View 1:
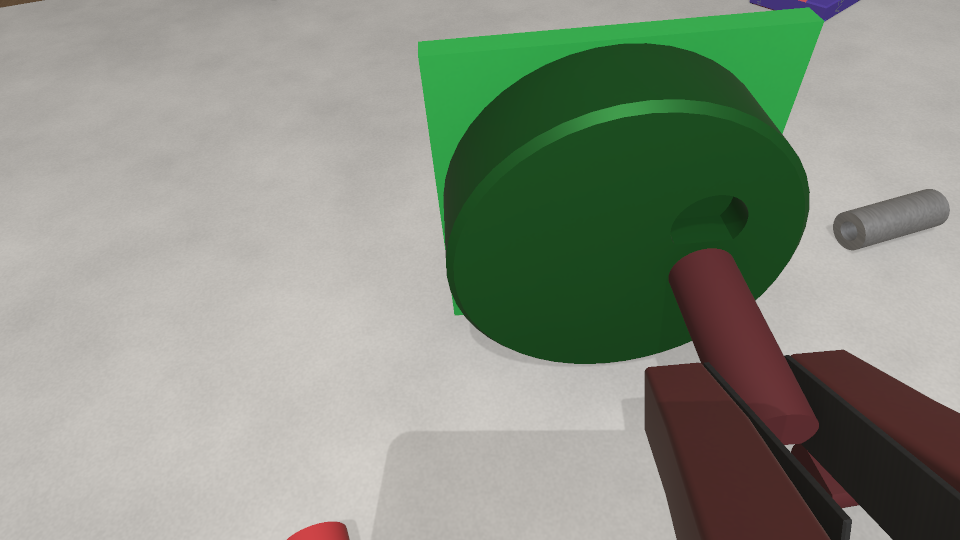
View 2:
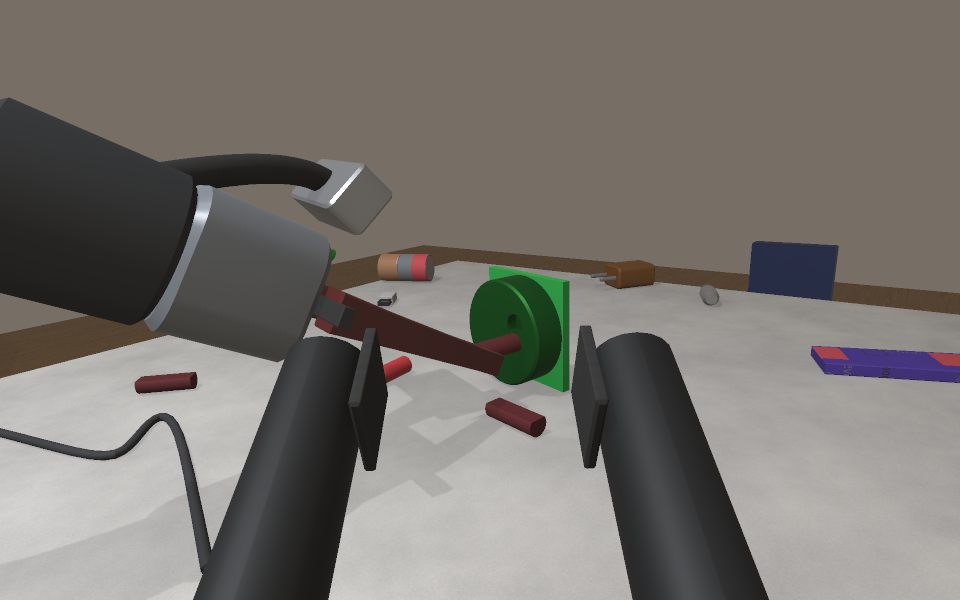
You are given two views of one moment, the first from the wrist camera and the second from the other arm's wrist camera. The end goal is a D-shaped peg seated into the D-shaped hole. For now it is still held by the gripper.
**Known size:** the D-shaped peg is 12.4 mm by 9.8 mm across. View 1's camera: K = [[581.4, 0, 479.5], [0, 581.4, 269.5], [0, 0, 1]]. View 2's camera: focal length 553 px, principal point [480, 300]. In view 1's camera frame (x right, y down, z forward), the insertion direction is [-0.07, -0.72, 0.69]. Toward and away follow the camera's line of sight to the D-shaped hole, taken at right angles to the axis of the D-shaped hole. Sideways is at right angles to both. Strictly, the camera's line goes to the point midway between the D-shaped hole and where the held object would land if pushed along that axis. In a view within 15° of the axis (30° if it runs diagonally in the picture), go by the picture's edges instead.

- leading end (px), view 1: [701, 271]
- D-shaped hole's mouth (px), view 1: [709, 225]
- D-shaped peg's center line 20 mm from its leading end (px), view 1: [740, 357]
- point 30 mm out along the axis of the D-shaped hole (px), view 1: [780, 363]
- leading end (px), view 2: [514, 343]
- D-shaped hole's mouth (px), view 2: [514, 325]
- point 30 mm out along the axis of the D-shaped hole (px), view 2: [475, 336]
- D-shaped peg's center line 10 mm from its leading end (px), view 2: [501, 347]
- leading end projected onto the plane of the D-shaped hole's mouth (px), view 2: [515, 342]
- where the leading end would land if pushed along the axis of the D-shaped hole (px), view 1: [699, 267]
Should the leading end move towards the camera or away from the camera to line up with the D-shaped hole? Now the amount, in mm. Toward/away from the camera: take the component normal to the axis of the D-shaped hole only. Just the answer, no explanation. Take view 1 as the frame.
10 mm towards
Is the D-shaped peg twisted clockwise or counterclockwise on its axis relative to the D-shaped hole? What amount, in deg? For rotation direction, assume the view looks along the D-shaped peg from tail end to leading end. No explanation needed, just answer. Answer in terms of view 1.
0°
